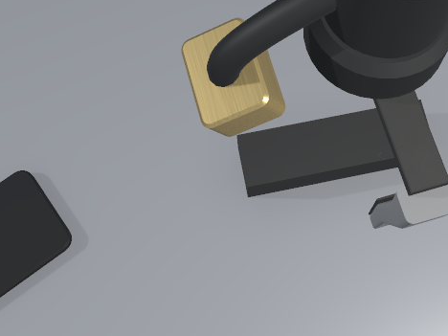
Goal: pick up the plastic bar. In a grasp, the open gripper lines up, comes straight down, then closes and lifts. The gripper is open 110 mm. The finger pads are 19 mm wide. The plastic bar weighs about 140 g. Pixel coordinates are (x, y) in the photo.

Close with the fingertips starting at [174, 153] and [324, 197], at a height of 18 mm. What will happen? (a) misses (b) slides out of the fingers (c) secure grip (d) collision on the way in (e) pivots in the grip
b
